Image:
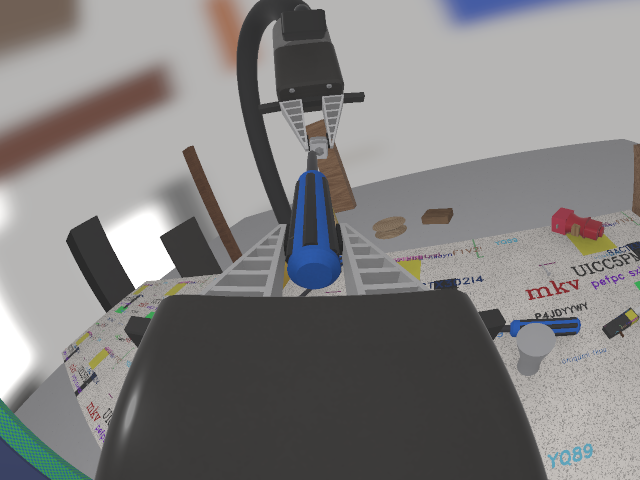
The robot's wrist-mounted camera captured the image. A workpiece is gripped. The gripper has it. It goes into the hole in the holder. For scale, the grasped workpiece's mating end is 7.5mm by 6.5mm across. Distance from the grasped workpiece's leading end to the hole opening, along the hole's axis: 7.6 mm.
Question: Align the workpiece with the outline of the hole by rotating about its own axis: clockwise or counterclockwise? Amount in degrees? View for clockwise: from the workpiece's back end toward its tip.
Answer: Hard to tell from this view: probably between 9° clockwise and 19° counterclockwise. A closer look or another angle would help.

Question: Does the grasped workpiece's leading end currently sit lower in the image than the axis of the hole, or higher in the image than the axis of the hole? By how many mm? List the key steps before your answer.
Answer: Tip at (312, 154), hole at (319, 151)
Gap along the axis ≈ 7.6 mm
Pushed straight in, it lands at (312, 152)
Its miss has a component of 0.5 px down in the image
Scale that way ≈ 1.14 px/mm
Offset = 0.5 / 1.14 = 0.4 mm
Answer: Lower, 0.4 mm

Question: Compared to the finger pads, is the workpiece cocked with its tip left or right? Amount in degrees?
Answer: 0°

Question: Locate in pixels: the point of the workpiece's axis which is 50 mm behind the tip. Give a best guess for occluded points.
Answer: (312, 174)

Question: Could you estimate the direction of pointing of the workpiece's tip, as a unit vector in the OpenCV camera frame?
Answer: [-0.03, -0.56, 0.83]

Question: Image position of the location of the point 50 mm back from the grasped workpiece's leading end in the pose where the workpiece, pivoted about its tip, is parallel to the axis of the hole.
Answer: (312, 174)

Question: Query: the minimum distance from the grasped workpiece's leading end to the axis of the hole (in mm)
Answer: 6.0 mm
